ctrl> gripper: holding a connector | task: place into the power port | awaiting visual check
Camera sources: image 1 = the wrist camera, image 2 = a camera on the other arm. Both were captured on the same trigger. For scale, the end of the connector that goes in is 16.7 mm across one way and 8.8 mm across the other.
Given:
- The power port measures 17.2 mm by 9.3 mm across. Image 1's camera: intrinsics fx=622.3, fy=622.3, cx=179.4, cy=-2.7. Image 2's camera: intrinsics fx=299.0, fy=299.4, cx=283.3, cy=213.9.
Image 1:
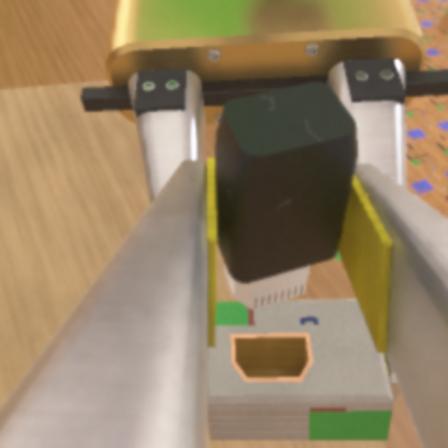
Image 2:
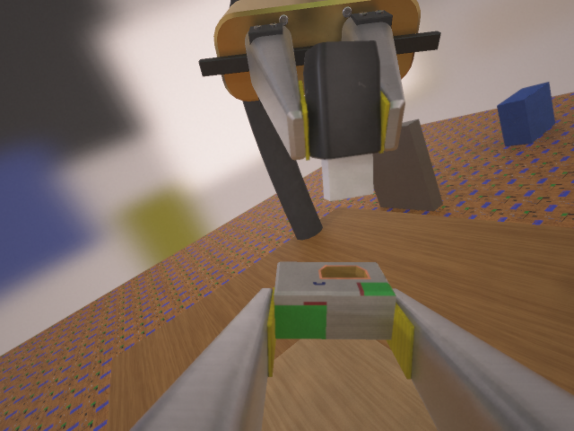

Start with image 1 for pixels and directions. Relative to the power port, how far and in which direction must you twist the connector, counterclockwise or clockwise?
Twist it 19° clockwise.
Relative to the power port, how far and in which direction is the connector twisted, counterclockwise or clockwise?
It's twisted 19° counterclockwise.
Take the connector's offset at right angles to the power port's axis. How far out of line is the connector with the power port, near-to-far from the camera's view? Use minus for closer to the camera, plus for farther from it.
-0.7 mm
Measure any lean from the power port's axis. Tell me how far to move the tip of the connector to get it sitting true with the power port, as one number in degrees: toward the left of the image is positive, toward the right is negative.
-5°
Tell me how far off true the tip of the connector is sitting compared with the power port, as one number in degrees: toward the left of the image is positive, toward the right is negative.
5°
